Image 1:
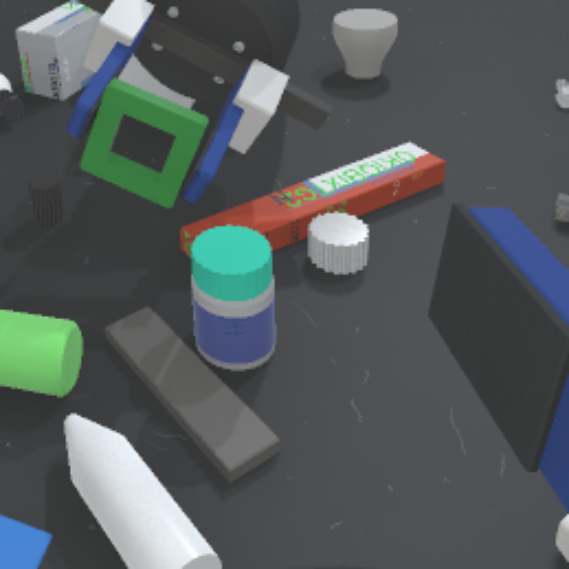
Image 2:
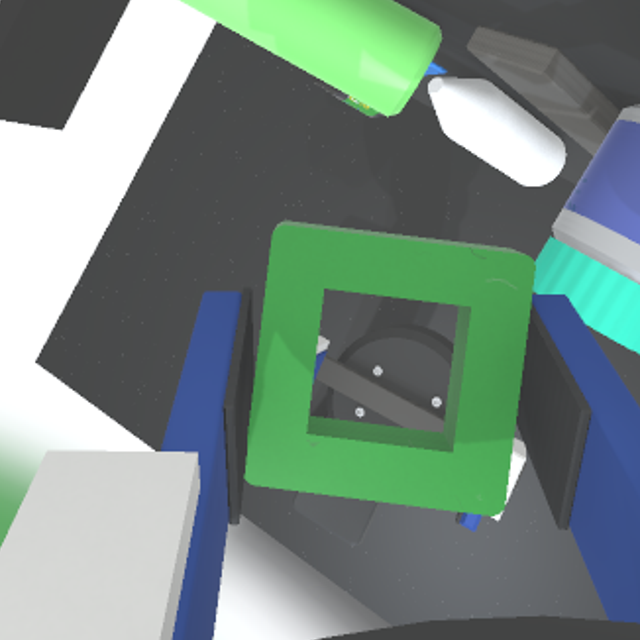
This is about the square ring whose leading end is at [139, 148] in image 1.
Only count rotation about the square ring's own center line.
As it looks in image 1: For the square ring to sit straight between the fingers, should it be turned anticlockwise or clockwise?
clockwise
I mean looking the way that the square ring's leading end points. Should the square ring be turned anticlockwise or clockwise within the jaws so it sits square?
anticlockwise
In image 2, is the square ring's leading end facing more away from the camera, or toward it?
away
